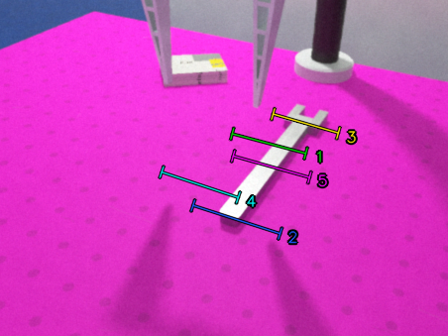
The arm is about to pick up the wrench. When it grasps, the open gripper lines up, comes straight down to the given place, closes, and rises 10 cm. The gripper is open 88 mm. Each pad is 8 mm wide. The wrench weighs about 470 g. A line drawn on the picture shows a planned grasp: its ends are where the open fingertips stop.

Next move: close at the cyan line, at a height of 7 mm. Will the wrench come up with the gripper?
No.
